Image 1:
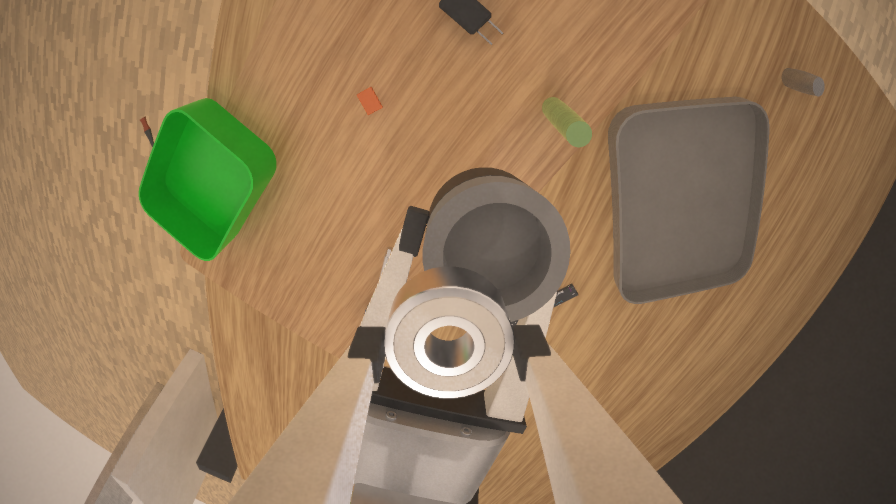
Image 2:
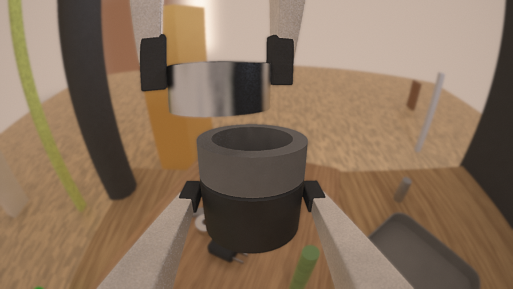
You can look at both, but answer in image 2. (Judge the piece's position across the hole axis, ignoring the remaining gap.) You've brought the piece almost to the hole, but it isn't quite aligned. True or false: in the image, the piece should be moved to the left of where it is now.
False

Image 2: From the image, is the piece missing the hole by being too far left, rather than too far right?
Yes

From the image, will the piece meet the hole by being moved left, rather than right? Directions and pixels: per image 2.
No

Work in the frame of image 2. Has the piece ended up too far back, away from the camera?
No

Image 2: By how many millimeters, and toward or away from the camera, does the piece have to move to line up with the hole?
17.6 mm away from the camera.

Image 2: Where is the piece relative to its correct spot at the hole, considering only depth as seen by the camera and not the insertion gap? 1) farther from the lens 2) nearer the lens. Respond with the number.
2
